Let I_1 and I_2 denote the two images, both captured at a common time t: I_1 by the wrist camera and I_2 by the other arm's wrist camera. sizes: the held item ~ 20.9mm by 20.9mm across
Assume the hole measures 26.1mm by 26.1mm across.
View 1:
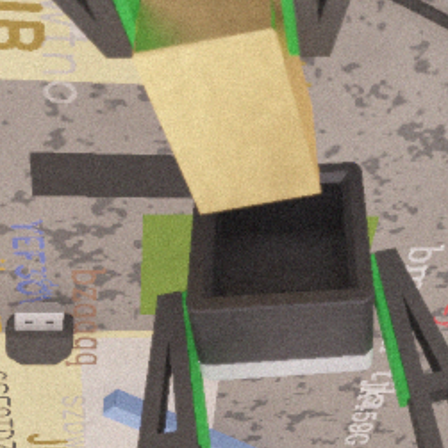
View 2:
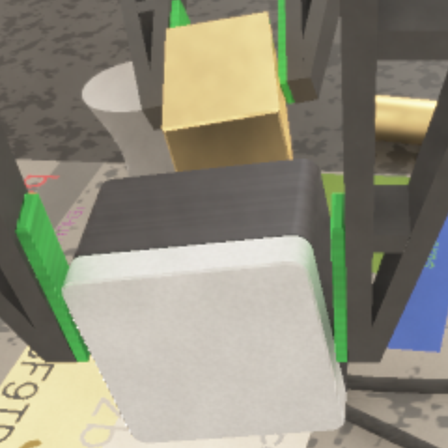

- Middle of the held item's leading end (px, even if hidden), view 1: [259, 159]
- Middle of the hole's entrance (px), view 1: [279, 230]
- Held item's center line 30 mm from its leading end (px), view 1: [217, 36]
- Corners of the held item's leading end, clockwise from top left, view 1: [206, 128], [310, 109], [318, 192], [204, 213]
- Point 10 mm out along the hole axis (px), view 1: [277, 197]
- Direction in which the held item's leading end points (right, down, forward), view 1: [0.15, 0.72, 0.68]
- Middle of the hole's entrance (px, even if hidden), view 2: [232, 255]
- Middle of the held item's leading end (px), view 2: [233, 169]
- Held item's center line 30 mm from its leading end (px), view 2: [229, 85]
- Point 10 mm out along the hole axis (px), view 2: [239, 219]
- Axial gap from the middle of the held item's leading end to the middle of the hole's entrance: 2.31 cm
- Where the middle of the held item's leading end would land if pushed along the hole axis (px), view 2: [215, 249]
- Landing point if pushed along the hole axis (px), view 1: [267, 238]
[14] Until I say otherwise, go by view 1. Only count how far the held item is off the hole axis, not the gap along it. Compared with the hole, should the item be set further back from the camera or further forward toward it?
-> Further back
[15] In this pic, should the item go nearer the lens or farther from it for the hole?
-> Farther
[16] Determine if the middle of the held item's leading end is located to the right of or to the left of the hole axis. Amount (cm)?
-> Left, 0.26 cm
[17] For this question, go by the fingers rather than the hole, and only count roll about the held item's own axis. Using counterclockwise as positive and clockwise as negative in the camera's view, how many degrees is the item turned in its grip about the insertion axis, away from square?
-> +6°
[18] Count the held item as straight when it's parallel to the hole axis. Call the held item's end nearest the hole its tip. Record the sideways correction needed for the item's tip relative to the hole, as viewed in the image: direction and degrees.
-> Left, 9°
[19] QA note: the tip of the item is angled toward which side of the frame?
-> Right
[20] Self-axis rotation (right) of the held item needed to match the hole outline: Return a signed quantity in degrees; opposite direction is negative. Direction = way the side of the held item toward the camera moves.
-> -2
